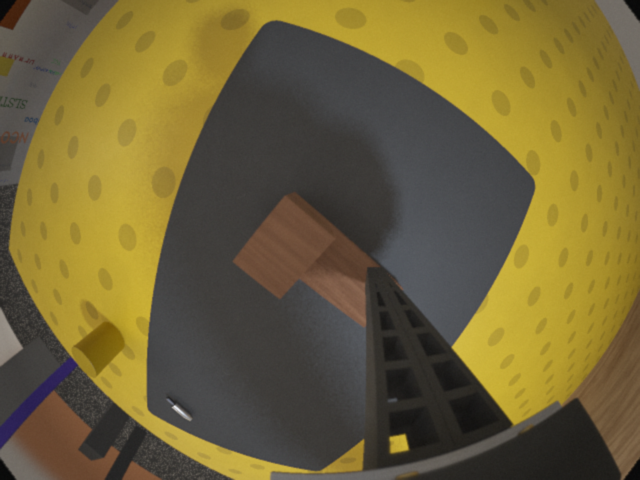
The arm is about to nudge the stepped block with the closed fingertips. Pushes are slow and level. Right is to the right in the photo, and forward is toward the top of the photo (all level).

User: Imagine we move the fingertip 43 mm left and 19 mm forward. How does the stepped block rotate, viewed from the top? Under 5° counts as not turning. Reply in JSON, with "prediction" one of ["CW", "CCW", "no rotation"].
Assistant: {"prediction": "no rotation"}
